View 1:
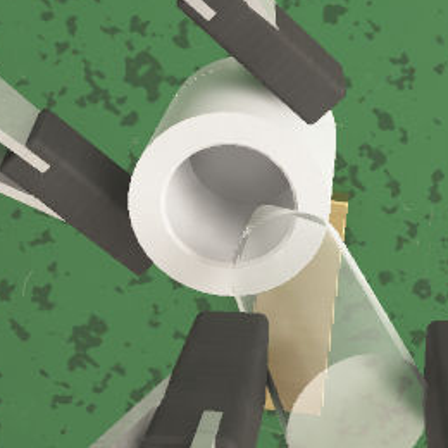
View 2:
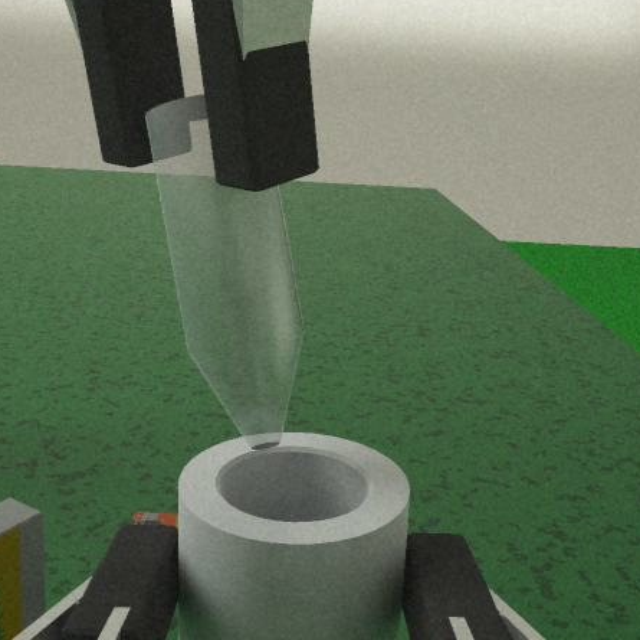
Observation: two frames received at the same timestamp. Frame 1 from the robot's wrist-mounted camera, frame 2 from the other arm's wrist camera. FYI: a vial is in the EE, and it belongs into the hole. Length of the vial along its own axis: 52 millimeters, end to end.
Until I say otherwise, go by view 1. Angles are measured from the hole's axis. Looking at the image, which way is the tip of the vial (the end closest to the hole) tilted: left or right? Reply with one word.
left
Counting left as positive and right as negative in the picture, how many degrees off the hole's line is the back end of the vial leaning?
-18°
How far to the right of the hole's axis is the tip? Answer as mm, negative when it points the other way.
6.2
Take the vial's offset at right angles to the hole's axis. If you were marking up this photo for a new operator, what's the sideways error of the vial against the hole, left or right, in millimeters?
Right, 6.2 mm
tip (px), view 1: (265, 217)
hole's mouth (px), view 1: (229, 206)
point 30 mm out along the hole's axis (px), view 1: (199, 303)
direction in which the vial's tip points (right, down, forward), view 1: [-0.32, -0.28, 0.91]
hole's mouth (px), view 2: (294, 480)
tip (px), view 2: (265, 445)
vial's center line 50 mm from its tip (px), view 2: (206, 118)
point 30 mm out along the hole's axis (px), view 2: (301, 282)
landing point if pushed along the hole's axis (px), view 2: (265, 465)
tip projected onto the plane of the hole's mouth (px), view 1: (267, 208)
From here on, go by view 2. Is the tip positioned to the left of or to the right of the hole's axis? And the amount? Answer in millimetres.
left, 4.4 mm
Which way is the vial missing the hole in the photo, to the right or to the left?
It's missing it to the left.
